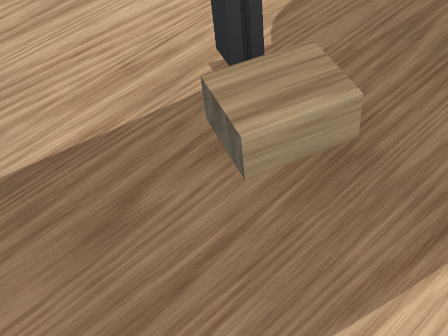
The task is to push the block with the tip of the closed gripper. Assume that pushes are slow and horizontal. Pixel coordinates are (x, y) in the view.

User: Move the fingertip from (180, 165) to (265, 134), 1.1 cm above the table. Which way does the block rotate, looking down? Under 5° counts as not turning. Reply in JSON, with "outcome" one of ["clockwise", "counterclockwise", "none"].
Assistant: {"outcome": "counterclockwise"}
